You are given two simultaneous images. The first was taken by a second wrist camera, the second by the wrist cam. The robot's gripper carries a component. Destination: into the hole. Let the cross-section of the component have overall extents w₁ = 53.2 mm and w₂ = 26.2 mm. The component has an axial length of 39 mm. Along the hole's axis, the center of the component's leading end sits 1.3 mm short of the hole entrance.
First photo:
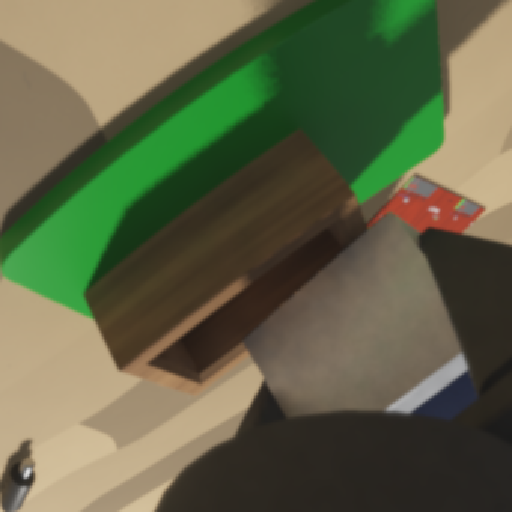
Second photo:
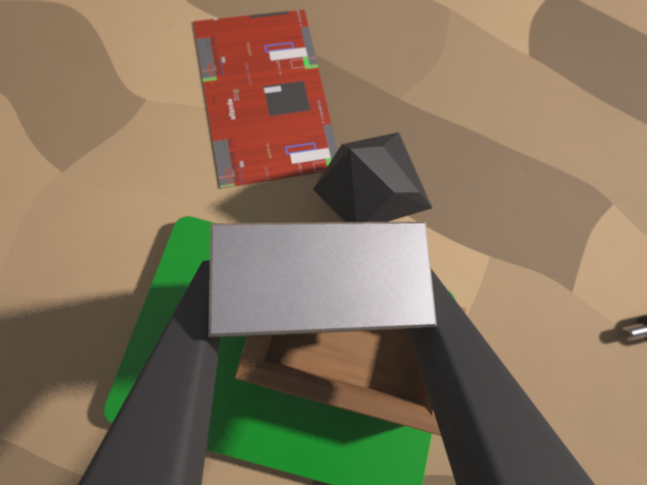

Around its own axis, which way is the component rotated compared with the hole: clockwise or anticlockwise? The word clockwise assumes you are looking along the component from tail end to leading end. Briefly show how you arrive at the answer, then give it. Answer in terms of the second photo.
Across its leading end, its midline runs from (229, 295) to (384, 290)
Matched to the hole, that would run from (233, 271) to (383, 314)
So it's rolled about 18° anticlockwise
Answer: Anticlockwise
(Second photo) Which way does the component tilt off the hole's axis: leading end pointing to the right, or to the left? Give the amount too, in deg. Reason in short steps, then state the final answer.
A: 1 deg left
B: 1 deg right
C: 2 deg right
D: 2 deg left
Leading end at (309, 293)
30 mm back along its center line: (320, 280)
If it were straight, that would be at (315, 279)
The difference has a component of 4.6 px to the right
At about 3.84 px/mm, that's 4.6 / 3.84 = 1.2 mm
Its tail end leans asin(1.2 / 30) = 2° that way, so its leading end points to the left
Answer: D
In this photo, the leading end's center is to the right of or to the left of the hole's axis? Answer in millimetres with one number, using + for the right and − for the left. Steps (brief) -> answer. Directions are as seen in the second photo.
Leading end at (309, 293), hole at (355, 341)
Gap along the axis ≈ 1.3 mm
Pushed straight in, it lands at (309, 293)
Its miss has a component of 46.4 px to the left
Scale that way ≈ 2.99 px/mm
Offset = 46.4 / 2.99 = 15.5 mm
Answer: -15.5
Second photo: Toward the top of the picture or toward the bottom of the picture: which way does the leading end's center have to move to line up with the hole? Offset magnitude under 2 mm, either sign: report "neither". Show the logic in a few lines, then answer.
Leading end at (309, 293), hole at (355, 341)
Gap along the axis ≈ 1.3 mm
Pushed straight in, it lands at (309, 293)
Its miss has a component of 48.1 px toward the top of the picture
Scale that way ≈ 3.05 px/mm
Offset = 48.1 / 3.05 = 15.8 mm
Answer: Down
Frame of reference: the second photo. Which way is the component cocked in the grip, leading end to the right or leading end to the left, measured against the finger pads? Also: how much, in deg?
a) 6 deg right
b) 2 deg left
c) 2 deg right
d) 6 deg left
b
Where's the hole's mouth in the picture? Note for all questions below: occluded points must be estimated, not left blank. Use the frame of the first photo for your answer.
(262, 309)
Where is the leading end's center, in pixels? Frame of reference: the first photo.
(333, 284)
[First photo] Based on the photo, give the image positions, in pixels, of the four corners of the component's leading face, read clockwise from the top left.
(244, 338), (387, 211), (419, 233), (291, 341)
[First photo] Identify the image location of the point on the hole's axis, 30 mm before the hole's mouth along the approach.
(325, 403)
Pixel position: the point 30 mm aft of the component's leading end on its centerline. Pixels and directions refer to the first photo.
(392, 372)
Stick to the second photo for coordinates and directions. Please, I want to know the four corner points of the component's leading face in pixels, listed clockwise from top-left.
(229, 257), (382, 254), (387, 327), (229, 334)
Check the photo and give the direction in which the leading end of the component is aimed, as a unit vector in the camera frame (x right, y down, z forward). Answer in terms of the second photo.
[-0.13, 0.22, 0.97]
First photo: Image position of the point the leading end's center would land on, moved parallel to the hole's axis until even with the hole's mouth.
(330, 280)
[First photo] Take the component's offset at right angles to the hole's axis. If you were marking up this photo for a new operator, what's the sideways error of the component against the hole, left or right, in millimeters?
Right, 19.6 mm
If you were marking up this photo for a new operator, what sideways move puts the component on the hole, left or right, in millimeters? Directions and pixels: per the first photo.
Left, 19.6 mm
